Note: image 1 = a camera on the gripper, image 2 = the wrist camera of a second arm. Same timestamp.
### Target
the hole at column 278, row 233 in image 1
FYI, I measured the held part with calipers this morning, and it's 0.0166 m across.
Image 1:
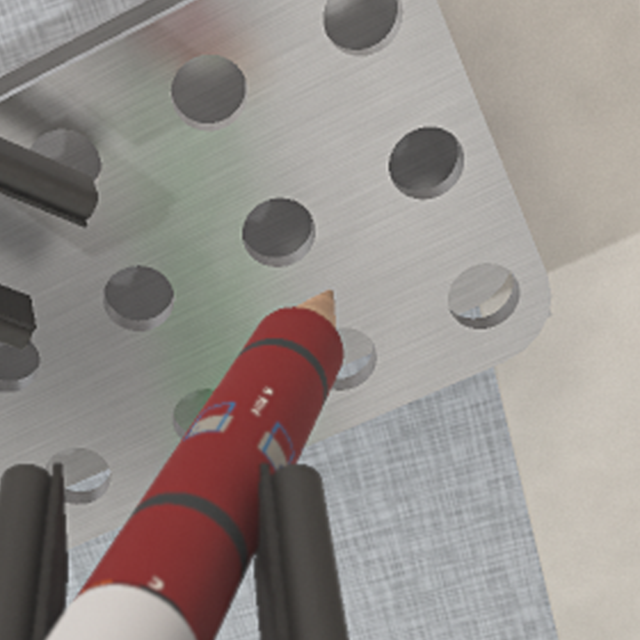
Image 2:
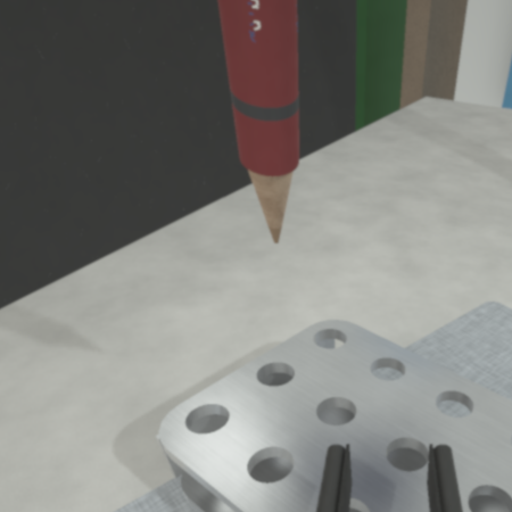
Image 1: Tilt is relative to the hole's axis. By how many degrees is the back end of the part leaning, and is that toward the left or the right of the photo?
16°, toward the left.
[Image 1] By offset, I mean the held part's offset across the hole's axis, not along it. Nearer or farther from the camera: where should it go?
farther
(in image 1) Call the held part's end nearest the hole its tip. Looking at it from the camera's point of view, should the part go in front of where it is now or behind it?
behind
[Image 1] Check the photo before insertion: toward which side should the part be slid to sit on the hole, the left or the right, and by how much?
The left, 7.5 mm
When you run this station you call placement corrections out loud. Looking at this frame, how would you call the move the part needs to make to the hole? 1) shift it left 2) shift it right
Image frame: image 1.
1
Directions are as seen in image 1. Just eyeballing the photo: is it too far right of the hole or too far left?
It's too far right.
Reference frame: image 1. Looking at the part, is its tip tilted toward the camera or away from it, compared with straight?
away
